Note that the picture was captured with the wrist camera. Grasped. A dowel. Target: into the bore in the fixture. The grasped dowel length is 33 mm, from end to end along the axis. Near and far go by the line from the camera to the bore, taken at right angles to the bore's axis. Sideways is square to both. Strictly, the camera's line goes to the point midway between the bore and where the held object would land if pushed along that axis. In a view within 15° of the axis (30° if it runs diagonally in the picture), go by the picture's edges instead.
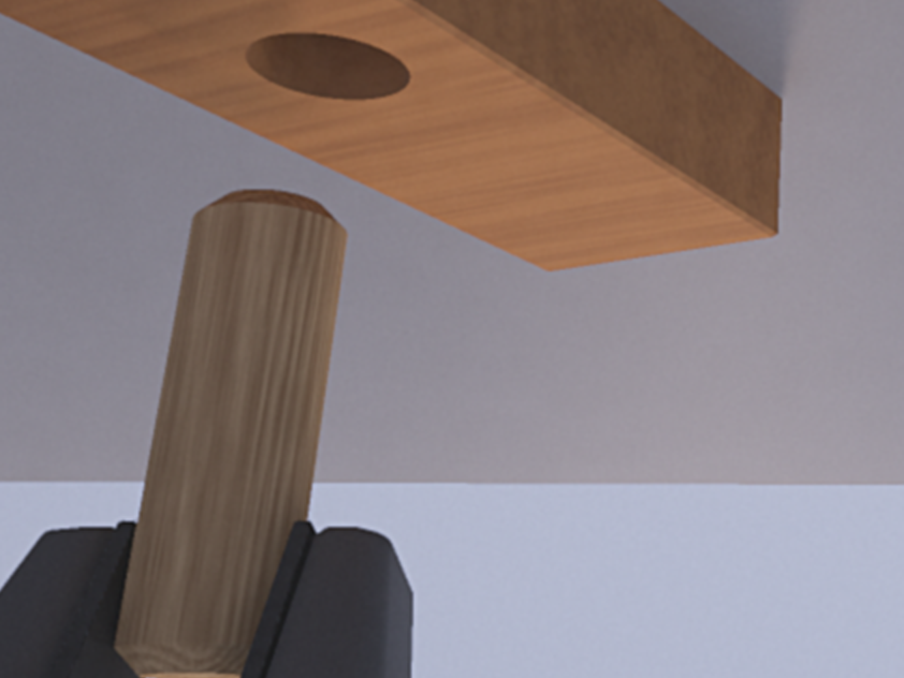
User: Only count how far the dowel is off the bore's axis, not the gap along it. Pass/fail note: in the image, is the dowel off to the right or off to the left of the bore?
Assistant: Off to the left

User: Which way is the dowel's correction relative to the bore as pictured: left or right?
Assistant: Right

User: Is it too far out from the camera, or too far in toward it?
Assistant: Too far out from the camera, 10.1 mm.

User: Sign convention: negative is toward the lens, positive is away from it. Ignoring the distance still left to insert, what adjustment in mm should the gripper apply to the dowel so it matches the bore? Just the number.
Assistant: -10.1
